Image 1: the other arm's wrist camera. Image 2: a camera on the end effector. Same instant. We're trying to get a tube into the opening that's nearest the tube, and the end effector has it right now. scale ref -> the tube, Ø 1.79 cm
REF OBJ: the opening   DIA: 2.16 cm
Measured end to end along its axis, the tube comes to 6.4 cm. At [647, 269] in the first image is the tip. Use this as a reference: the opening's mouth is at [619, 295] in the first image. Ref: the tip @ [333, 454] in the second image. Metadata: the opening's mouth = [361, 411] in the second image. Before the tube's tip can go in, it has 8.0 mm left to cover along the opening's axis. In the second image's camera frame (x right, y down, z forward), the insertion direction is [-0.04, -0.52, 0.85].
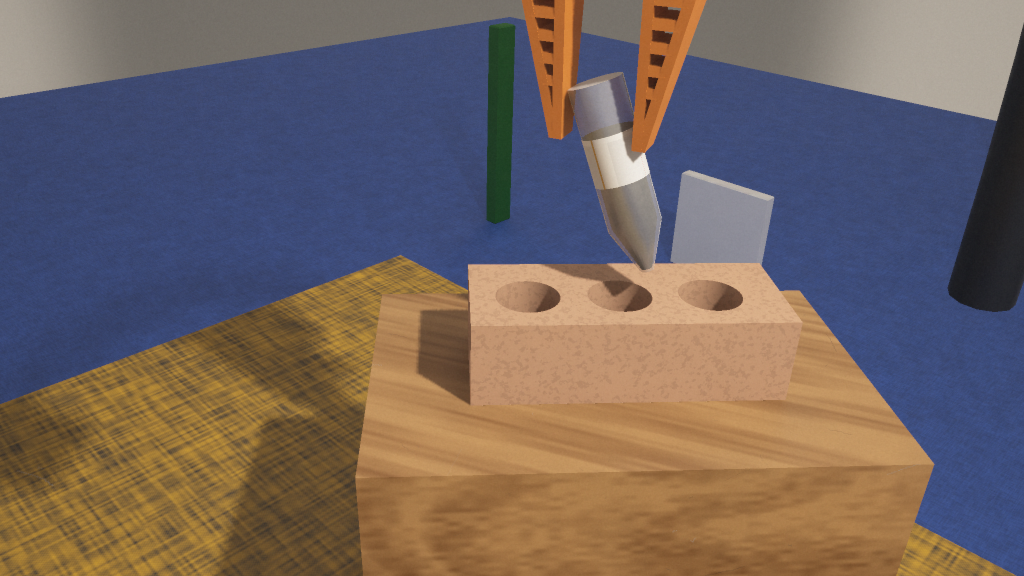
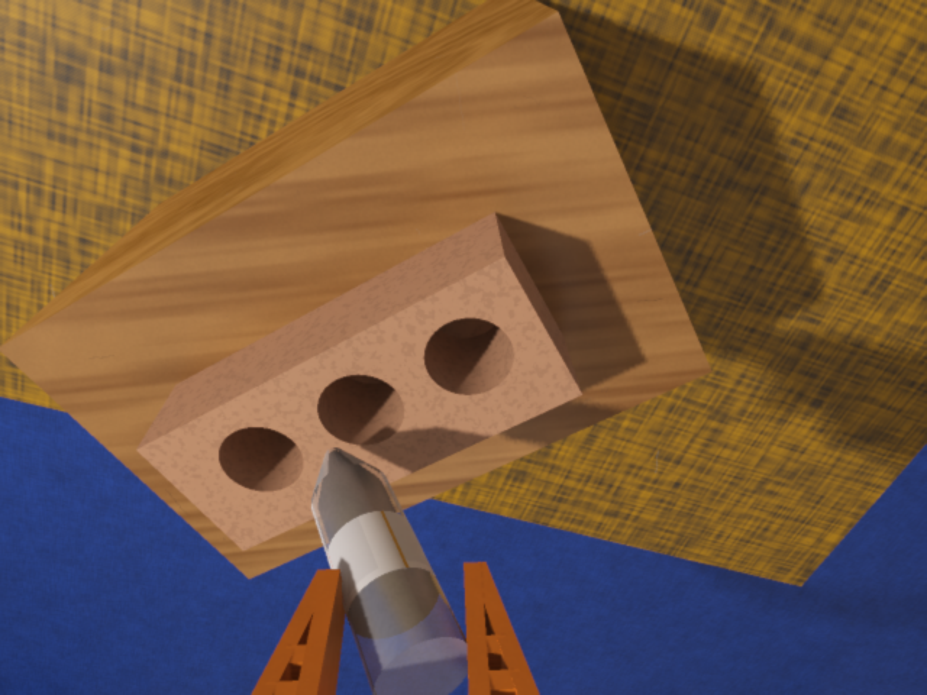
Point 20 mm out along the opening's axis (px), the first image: [625, 241]
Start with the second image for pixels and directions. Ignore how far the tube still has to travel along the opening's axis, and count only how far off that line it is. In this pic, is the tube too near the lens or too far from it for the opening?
Too far
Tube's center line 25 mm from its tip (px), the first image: [627, 199]
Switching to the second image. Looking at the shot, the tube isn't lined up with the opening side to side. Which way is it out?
Left
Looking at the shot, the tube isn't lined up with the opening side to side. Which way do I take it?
Right
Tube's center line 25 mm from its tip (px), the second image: [361, 522]
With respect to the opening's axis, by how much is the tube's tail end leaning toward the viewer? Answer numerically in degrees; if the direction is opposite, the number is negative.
+5.6
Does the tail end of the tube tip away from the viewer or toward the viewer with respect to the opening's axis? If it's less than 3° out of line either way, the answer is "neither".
Toward
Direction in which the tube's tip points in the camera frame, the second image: [-0.40, -0.47, 0.79]
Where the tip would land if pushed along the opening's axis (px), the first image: [644, 290]
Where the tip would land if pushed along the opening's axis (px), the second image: [338, 434]
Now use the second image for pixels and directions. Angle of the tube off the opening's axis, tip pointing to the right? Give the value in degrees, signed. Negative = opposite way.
-20.4
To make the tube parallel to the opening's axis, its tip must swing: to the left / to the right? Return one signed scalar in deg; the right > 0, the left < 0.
+20.4
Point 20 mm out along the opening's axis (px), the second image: [352, 463]
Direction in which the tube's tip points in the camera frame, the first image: [0.30, 0.90, 0.32]
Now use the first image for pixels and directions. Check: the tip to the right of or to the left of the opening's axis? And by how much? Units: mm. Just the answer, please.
8.1 mm right
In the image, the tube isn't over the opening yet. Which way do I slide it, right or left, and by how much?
Left, 8.1 mm
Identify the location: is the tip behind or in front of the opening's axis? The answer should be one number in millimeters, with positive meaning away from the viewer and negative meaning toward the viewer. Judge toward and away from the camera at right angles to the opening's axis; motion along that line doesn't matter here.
+5.4
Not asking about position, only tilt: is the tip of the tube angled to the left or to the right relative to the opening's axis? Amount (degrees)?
20.5° right
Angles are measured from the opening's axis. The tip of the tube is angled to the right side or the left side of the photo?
It is angled to the right side.
